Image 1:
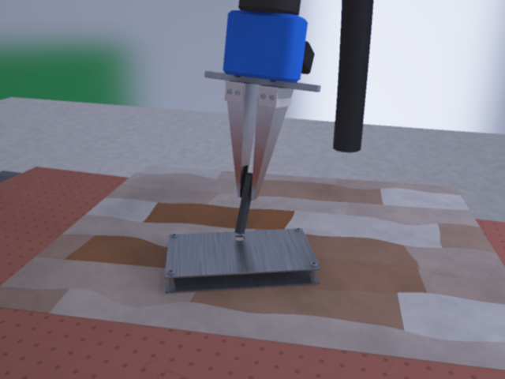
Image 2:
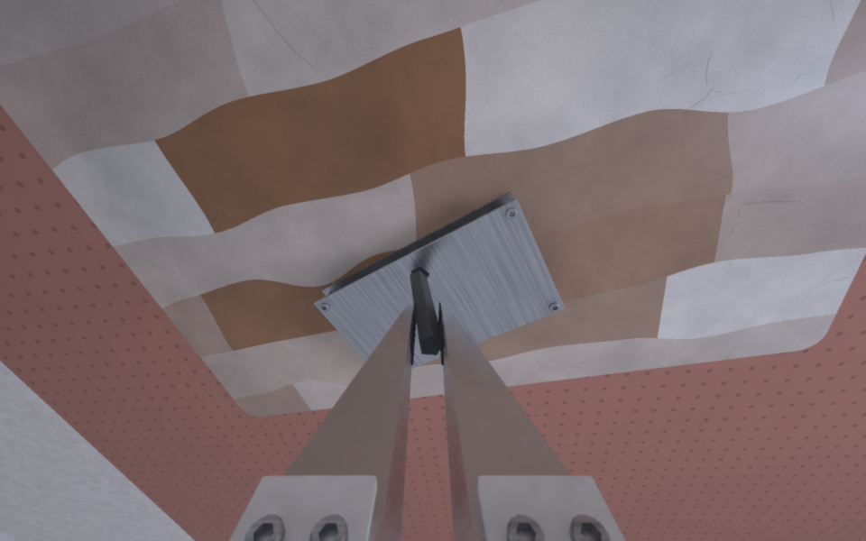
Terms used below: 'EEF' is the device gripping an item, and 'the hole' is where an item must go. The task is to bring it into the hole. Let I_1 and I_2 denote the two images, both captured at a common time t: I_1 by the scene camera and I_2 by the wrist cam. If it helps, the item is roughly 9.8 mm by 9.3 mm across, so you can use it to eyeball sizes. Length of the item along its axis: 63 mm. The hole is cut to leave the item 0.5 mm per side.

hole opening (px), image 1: (239, 237)
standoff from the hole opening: 5.6 mm
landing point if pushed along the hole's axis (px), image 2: (418, 273)
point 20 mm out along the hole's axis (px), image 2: (417, 293)
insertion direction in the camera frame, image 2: [0.05, -0.48, 0.88]
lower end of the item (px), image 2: (417, 278)
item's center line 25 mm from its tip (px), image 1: (243, 209)
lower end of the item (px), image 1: (239, 232)

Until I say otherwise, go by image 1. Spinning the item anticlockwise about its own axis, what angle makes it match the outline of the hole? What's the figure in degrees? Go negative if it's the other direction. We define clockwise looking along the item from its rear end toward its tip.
3

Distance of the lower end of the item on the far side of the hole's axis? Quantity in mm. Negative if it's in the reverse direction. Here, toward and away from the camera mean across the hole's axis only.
1.5

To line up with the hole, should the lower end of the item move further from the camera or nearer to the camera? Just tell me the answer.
nearer
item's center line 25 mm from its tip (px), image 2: (421, 299)
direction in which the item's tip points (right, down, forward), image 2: [-0.11, -0.40, 0.91]
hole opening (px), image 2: (419, 275)
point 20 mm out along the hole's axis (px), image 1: (239, 219)
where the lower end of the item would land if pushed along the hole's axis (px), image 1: (239, 237)
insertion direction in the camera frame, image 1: [-0.01, 0.93, 0.38]
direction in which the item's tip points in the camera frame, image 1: [-0.19, 0.91, 0.36]

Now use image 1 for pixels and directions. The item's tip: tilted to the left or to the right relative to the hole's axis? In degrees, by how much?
10° left

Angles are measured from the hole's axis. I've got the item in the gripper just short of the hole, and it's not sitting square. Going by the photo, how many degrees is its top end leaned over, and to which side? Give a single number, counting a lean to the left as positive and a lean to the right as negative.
-10°

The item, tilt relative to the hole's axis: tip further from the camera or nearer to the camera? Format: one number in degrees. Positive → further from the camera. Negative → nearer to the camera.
-1
